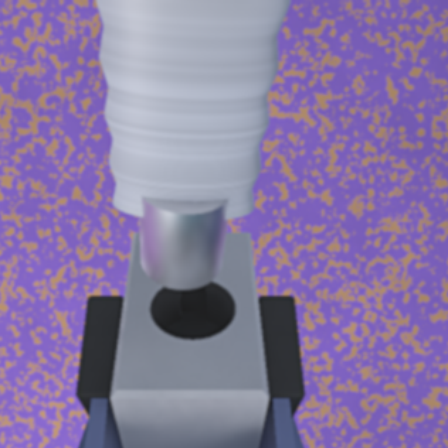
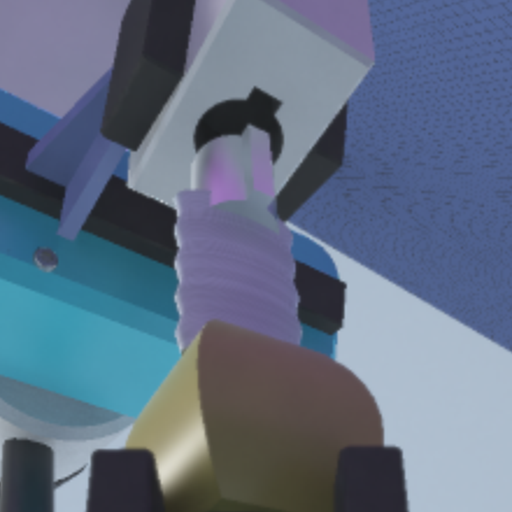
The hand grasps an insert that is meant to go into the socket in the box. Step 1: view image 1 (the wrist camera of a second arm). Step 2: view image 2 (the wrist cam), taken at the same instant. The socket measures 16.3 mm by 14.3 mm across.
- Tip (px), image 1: (181, 262)
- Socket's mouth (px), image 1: (193, 307)
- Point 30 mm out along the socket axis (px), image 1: (191, 135)
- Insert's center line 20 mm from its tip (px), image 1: (186, 140)
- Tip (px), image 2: (232, 169)
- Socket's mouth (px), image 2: (238, 141)
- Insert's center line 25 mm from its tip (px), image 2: (239, 293)
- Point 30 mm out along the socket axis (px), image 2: (238, 277)
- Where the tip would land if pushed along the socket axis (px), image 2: (232, 131)
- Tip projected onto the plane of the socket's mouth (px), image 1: (183, 303)
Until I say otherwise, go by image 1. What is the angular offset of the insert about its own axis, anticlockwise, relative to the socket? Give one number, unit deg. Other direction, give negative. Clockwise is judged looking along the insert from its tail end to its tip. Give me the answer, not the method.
+2
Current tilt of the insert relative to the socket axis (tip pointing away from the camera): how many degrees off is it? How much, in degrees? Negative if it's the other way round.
+1
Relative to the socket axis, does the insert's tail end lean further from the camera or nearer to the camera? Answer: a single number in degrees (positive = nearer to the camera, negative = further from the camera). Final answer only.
+1
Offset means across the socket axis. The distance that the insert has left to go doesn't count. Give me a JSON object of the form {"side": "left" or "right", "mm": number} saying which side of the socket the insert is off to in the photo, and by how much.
{"side": "left", "mm": 1.7}
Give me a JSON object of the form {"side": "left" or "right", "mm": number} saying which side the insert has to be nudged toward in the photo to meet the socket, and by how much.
{"side": "right", "mm": 1.7}
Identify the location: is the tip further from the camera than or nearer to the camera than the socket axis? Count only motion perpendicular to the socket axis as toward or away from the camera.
Further
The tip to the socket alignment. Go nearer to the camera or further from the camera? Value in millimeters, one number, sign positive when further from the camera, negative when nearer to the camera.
-1.1
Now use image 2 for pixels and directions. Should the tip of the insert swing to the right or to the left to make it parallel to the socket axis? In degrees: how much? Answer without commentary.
3° right
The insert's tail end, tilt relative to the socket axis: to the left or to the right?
Right
